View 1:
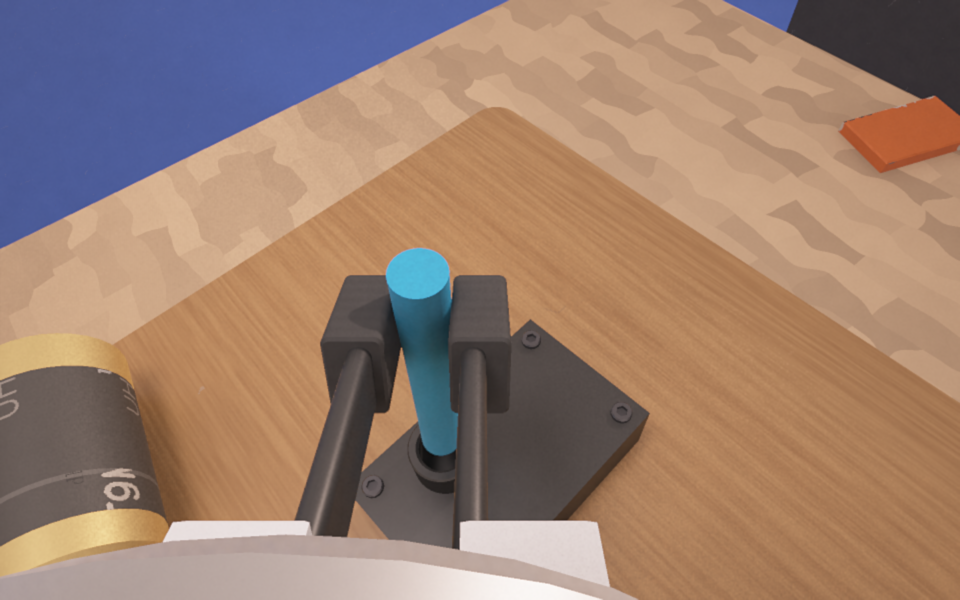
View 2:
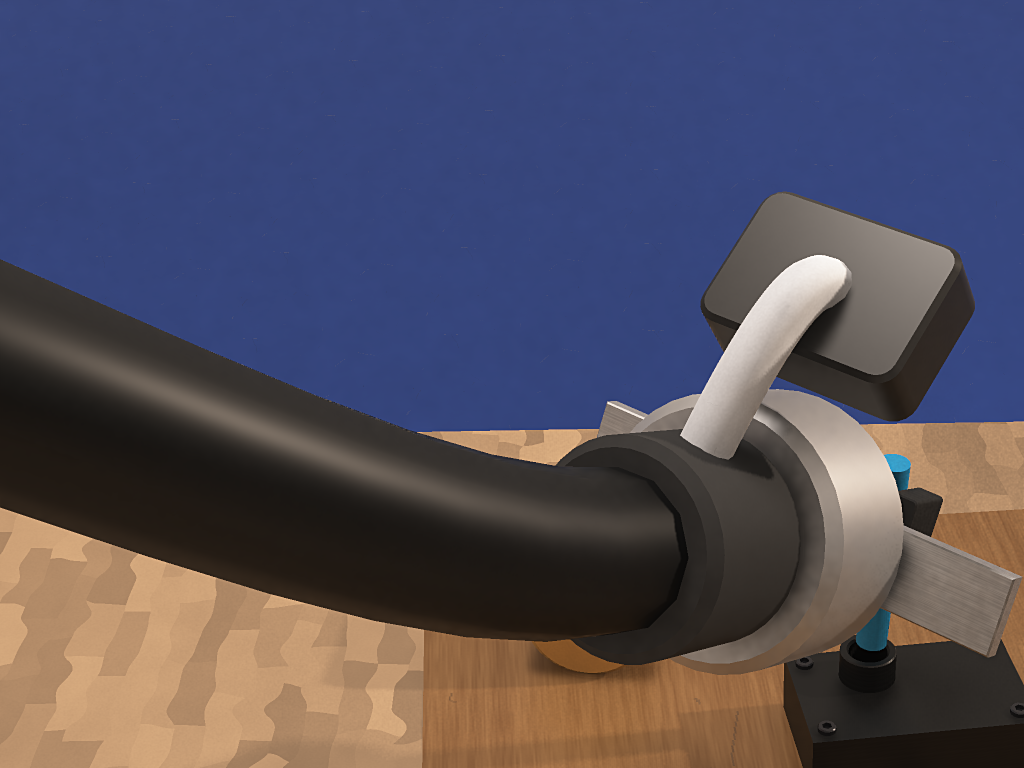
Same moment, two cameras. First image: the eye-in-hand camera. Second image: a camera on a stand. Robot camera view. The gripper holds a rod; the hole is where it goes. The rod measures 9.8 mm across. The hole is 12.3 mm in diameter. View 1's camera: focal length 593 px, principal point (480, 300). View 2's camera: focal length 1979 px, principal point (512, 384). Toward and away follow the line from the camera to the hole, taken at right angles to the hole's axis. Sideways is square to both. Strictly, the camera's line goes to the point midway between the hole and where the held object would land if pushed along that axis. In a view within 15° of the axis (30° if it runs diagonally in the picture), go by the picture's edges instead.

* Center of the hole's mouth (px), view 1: (442, 445)
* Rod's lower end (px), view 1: (441, 436)
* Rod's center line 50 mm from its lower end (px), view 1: (426, 335)
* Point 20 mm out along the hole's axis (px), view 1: (431, 414)
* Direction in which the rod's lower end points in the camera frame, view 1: [0.00, 0.56, 0.83]
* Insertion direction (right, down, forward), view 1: [0.07, 0.56, 0.83]
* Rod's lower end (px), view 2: (871, 641)
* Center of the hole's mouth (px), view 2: (868, 649)
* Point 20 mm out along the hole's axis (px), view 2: (870, 598)
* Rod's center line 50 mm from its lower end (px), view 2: (887, 514)
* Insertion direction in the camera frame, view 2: [0.05, 0.87, 0.49]
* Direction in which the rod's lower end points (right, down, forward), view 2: [0.00, 0.85, 0.53]
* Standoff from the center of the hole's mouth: 2.4 mm
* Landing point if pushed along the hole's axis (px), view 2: (871, 647)
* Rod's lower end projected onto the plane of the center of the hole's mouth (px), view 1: (442, 439)
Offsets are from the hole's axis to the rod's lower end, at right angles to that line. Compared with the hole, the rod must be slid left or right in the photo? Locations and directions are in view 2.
Left
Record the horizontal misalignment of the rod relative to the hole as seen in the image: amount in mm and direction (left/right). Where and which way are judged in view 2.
0.9 mm right
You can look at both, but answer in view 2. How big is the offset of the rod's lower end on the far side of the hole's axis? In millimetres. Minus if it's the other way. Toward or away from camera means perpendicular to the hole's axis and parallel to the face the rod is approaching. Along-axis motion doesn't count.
+1.4
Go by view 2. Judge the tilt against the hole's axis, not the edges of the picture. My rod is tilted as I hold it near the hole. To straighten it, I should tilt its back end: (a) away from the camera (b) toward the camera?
a
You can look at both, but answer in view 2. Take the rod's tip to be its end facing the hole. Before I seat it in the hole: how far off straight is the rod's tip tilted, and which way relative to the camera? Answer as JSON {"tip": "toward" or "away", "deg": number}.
{"tip": "away", "deg": 2}
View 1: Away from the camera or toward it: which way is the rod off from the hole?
away
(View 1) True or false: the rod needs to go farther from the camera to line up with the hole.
False
